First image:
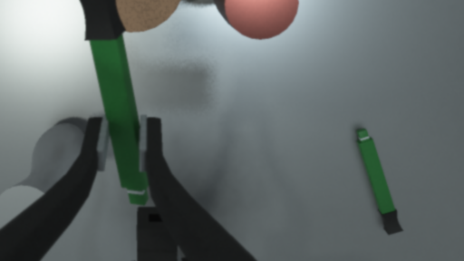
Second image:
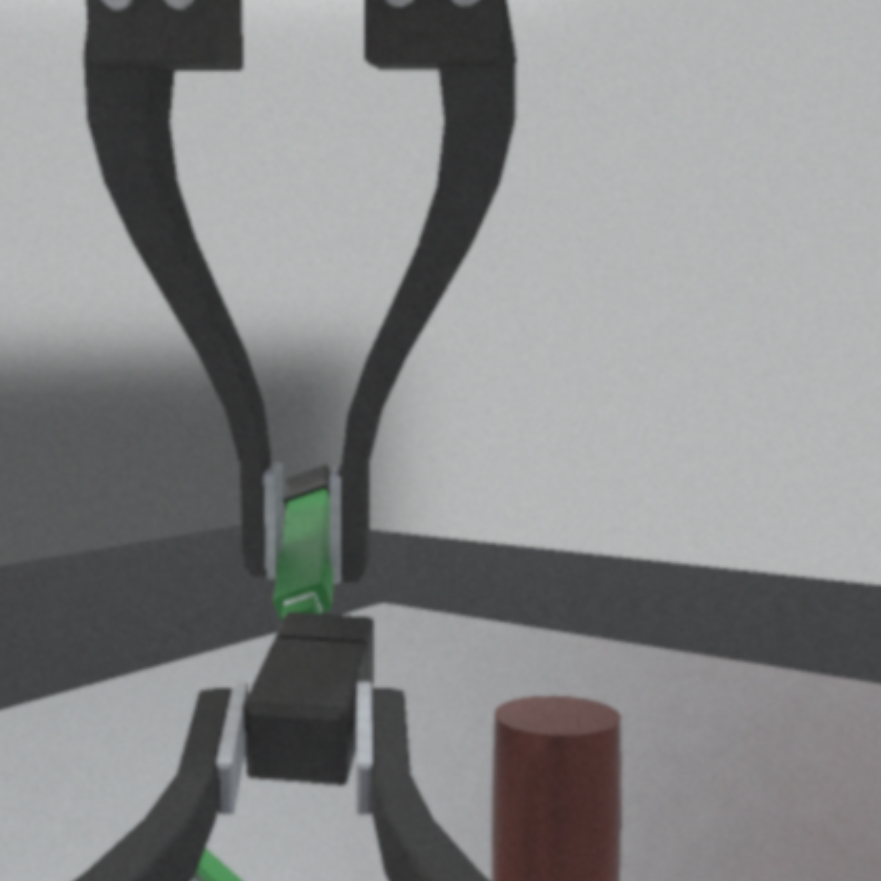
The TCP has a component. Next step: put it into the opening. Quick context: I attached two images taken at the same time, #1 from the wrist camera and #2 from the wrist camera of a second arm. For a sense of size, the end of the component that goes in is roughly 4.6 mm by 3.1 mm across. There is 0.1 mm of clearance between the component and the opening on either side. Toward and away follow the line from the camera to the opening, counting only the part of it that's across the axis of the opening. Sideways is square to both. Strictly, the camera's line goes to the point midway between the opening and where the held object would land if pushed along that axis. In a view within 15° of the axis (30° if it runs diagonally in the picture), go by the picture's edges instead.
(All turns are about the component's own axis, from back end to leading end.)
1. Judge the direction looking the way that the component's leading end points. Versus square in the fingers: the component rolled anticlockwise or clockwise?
Clockwise
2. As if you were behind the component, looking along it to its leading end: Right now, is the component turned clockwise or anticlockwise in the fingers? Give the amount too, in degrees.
Clockwise, 20 deg
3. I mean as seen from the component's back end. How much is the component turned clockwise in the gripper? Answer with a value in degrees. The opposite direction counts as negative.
20
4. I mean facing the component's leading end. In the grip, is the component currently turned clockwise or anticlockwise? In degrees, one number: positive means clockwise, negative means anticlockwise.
-20
